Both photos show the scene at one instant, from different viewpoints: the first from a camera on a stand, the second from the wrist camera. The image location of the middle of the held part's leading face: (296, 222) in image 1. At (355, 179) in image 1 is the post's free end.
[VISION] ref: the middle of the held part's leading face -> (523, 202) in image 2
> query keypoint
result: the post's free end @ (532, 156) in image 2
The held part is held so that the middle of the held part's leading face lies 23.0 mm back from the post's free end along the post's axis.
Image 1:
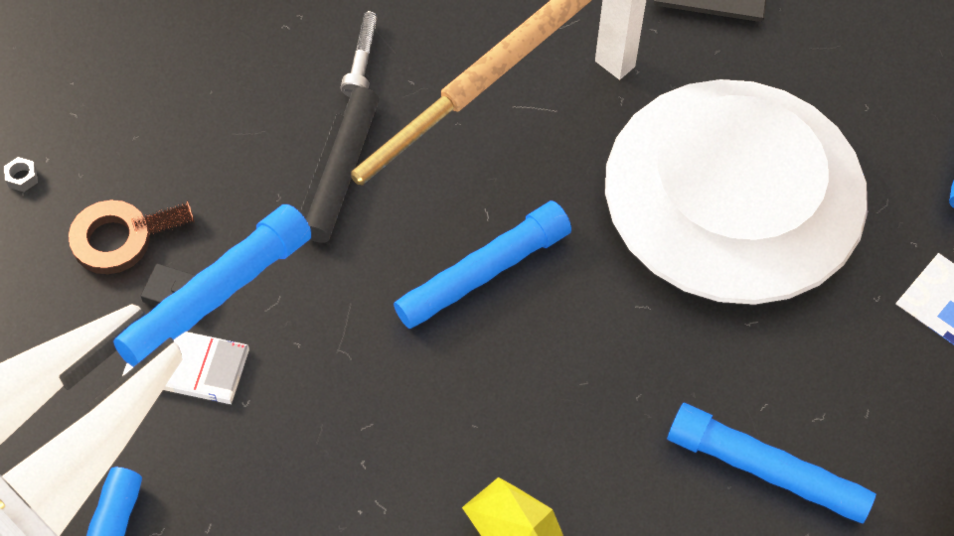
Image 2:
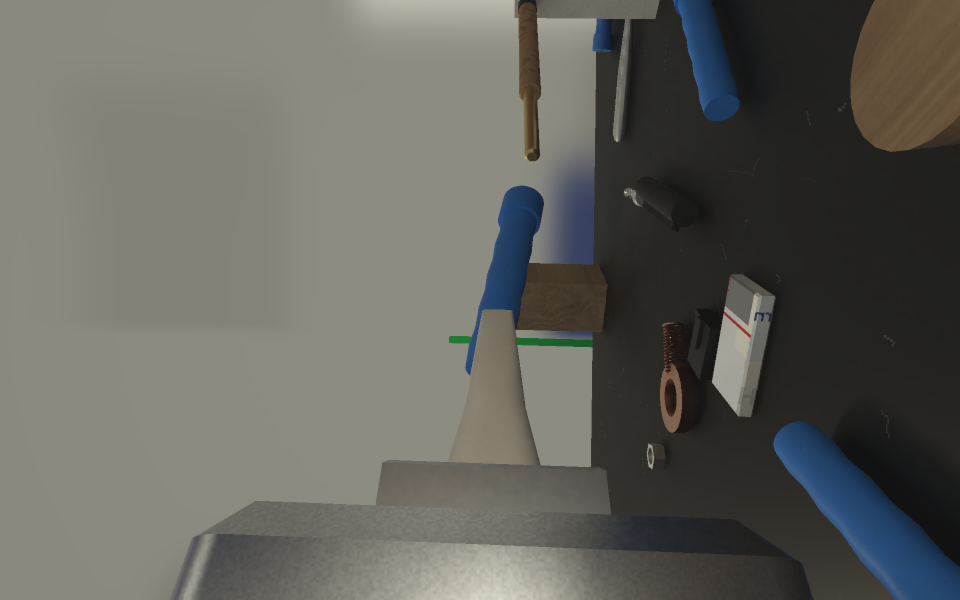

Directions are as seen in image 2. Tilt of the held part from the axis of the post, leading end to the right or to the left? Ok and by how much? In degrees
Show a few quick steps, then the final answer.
Leading end at (523, 202)
30 mm back along its center line: (508, 270)
If it were straight, that would be at (524, 274)
The difference has a component of 16.0 px to the left
At about 3.69 px/mm, that's 16.0 / 3.69 = 4.3 mm
Its tail end leans asin(4.3 / 30) = 8° that way, so its leading end points to the right
So: 8° right
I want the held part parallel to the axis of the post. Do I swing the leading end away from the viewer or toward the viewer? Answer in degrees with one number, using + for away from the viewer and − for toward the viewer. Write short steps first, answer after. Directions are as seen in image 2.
Leading end at (523, 202)
30 mm back along its center line: (508, 270)
If it were straight, that would be at (524, 274)
The difference has a component of 3.9 px toward the viewer
At about 2.49 px/mm, that's 3.9 / 2.49 = 1.6 mm
Its tail end leans asin(1.6 / 30) = 3° that way, so its leading end points away from the viewer
So: -3
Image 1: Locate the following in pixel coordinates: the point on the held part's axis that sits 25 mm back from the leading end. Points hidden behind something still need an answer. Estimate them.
(232, 271)
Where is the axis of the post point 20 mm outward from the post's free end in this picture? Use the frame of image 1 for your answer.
(305, 221)
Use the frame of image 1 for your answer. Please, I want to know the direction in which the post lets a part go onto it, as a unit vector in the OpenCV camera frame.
[0.70, -0.62, 0.36]
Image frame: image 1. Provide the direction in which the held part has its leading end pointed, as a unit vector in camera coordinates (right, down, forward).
[0.66, -0.57, 0.50]
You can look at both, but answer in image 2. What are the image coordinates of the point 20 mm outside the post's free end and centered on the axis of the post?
(533, 195)
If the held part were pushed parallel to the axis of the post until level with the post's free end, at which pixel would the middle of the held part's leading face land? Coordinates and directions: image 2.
(522, 156)
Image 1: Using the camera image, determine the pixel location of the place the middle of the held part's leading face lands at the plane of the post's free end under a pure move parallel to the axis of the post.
(354, 173)
